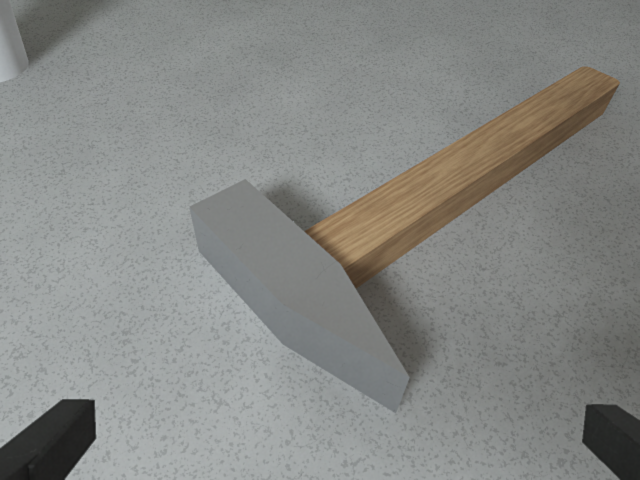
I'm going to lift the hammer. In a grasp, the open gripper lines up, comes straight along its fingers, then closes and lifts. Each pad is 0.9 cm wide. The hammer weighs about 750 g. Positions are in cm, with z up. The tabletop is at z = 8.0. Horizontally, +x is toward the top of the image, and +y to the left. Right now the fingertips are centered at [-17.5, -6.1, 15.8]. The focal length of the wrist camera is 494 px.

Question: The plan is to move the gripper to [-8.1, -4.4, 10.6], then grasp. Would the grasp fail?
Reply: Yes.

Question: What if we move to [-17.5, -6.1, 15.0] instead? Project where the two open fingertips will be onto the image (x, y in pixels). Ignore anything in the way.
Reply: [106, 433] and [568, 436]

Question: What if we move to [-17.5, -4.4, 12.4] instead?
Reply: [66, 468] and [466, 470]

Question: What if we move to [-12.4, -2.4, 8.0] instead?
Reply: [97, 368] and [364, 371]
